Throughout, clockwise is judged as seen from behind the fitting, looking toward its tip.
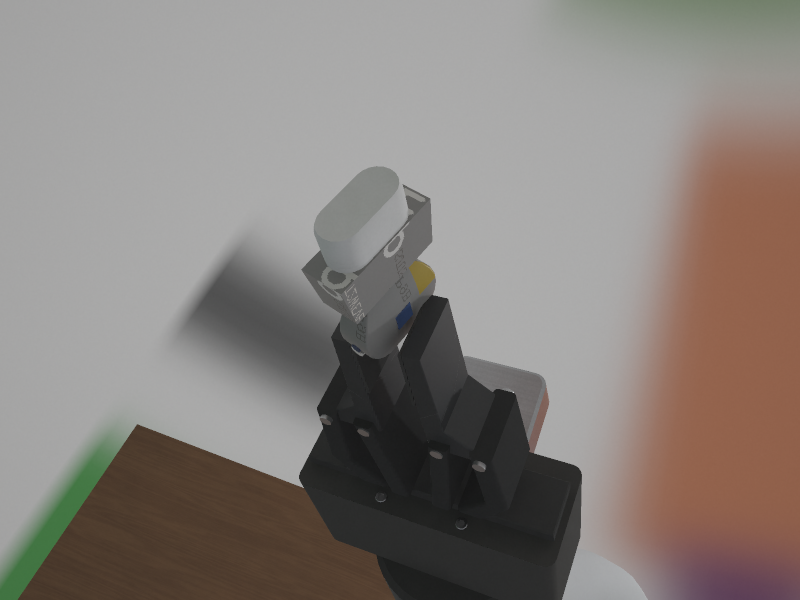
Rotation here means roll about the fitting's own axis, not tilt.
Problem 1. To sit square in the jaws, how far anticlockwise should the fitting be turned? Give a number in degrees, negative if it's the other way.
-17
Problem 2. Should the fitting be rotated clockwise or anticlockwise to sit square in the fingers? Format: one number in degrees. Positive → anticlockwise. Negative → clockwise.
-17
